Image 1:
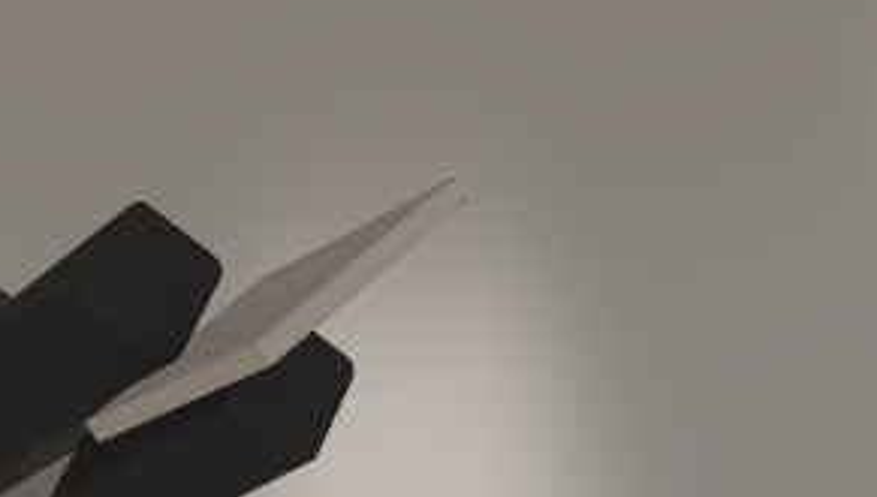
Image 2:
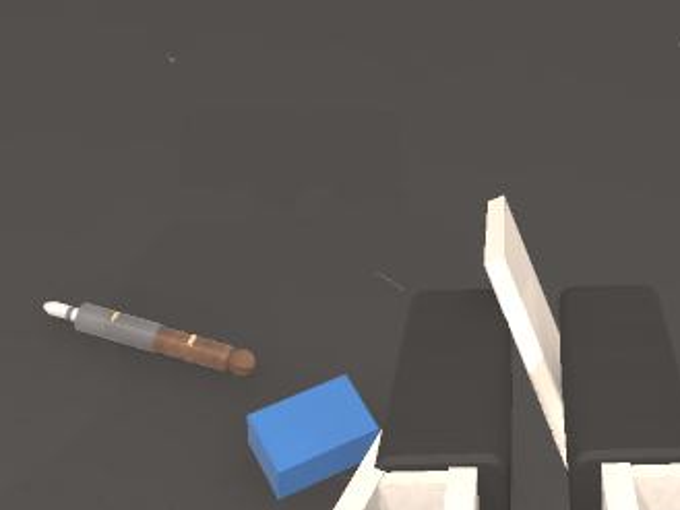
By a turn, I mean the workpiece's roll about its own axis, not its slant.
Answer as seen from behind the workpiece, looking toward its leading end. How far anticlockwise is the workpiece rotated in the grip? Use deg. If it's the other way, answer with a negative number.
19.7
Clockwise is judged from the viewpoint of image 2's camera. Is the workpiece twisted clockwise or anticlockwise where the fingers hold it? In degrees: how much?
Anticlockwise, 19.7°
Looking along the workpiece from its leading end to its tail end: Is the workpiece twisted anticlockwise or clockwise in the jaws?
Clockwise
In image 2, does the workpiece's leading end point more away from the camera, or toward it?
Away
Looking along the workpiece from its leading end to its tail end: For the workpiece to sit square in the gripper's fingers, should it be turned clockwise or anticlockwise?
Anticlockwise
